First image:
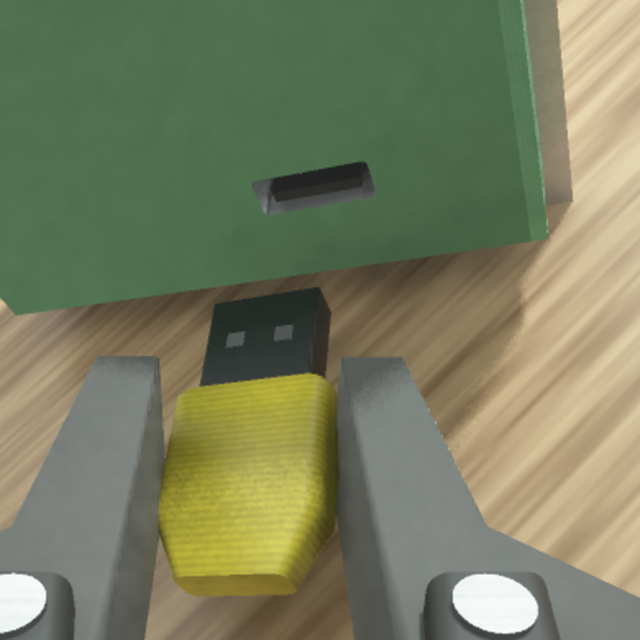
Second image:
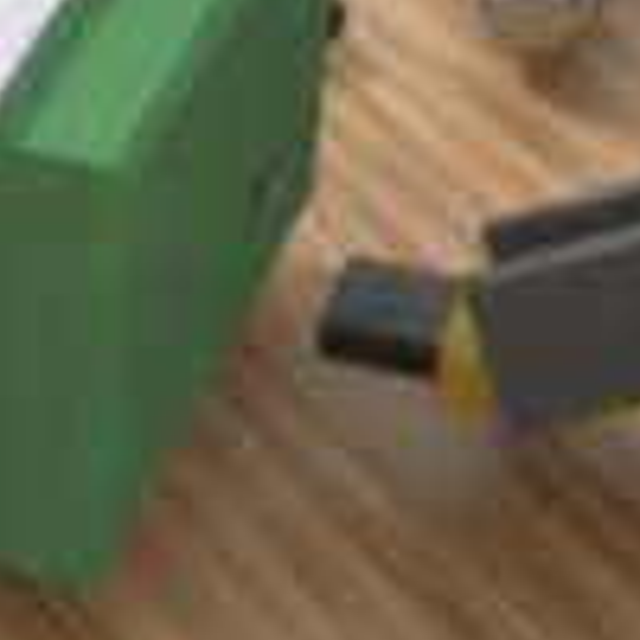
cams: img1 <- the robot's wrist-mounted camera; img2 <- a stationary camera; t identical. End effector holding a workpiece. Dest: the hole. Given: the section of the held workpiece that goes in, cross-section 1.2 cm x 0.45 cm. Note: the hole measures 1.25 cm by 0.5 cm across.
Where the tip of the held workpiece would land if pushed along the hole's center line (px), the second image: (242, 284)
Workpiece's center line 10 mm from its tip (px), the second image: (434, 326)
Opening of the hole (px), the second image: (264, 188)
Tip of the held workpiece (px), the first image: (272, 307)
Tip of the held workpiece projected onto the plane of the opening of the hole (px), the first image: (282, 245)

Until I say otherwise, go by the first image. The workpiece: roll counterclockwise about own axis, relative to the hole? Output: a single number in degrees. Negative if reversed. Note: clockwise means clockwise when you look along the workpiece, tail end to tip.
1
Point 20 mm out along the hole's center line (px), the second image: (466, 233)
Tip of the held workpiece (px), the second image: (332, 305)

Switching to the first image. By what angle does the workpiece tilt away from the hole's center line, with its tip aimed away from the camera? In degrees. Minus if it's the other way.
1
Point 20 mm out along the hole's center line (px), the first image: (293, 342)
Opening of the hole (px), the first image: (313, 189)

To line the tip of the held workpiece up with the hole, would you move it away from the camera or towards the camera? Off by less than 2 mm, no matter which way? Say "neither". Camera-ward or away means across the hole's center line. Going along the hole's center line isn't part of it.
Towards
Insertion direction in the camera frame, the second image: [-0.95, -0.20, 0.24]
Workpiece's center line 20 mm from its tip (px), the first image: (250, 469)

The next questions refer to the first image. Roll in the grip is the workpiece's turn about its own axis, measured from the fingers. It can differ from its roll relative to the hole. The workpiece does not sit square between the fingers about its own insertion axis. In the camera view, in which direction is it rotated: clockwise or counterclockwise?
Counterclockwise

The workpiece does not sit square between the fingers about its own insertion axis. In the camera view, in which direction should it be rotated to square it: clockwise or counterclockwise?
Clockwise
